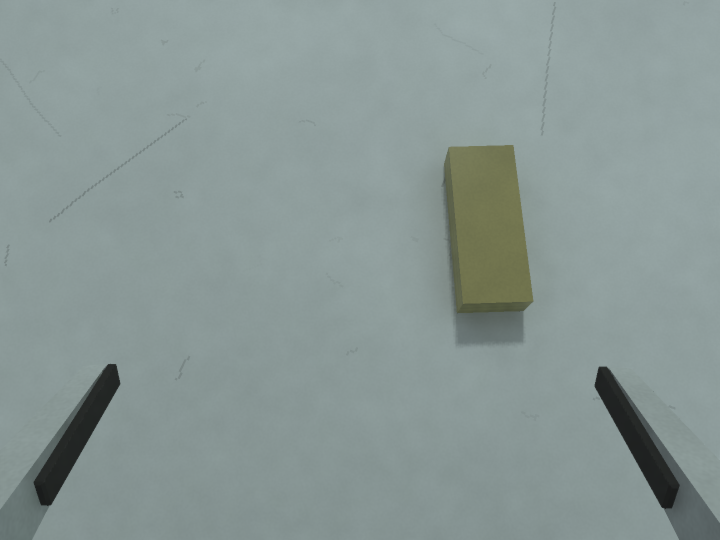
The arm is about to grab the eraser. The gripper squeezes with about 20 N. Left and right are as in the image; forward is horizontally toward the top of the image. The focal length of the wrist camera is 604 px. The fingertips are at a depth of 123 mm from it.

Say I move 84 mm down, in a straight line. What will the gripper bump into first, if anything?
The table
